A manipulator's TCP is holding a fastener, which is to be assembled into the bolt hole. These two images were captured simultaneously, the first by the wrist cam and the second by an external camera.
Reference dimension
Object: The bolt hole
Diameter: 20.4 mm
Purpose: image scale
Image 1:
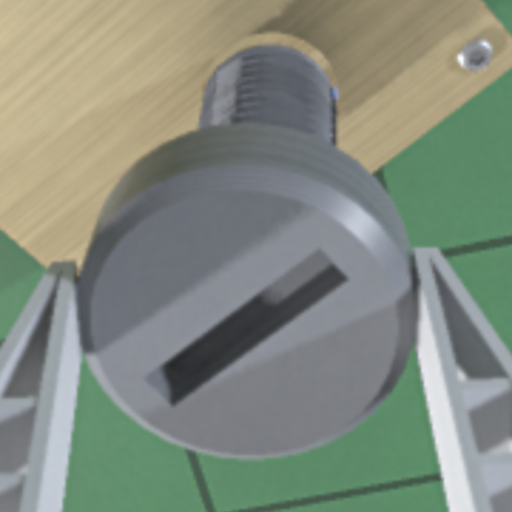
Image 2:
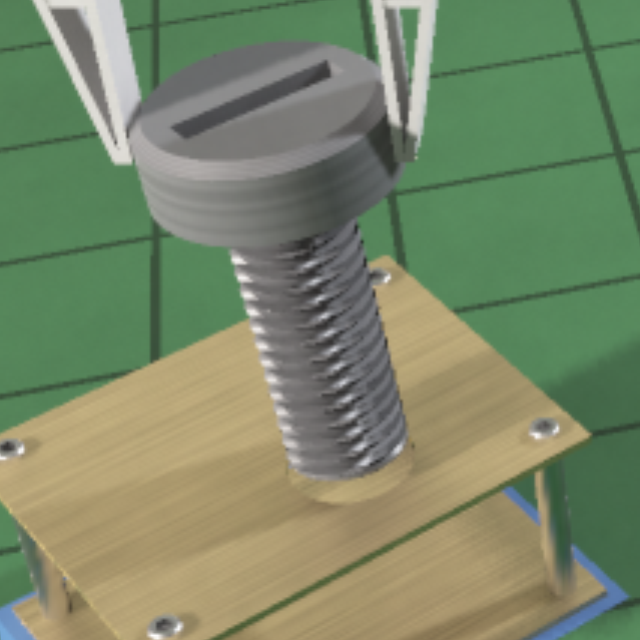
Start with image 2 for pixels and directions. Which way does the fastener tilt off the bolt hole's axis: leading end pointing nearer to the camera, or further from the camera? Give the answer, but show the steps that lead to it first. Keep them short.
If it were straight, the fastener would be seen about 48° from end-on
It's seen about 54° from end-on
Its back end leans 54 - 48 = 6° further from the camera, so its leading end points nearer to the camera
=> Nearer
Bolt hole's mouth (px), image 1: x=270, y=96
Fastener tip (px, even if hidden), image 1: x=270, y=104
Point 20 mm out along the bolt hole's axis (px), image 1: x=275, y=160
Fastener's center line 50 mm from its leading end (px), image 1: x=251, y=265
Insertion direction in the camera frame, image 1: [-0.06, -0.56, 0.82]
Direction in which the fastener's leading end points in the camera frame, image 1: [0.02, -0.50, 0.86]
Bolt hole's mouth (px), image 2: x=351, y=459
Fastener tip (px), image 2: x=348, y=446
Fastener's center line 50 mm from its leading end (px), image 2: x=280, y=184
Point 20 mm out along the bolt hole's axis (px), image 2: x=333, y=365
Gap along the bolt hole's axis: 2.9 mm
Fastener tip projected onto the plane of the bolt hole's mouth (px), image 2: x=351, y=458
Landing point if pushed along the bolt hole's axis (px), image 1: x=270, y=95
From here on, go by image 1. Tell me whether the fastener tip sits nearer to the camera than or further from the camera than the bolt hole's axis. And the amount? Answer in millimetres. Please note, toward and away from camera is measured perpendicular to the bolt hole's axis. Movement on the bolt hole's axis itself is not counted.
Nearer, 0.1 mm
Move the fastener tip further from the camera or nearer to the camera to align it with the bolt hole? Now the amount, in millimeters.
Further, 0.1 mm
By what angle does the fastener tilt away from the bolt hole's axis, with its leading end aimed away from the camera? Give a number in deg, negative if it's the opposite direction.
4
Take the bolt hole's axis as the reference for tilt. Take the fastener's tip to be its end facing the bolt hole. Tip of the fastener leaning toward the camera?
No
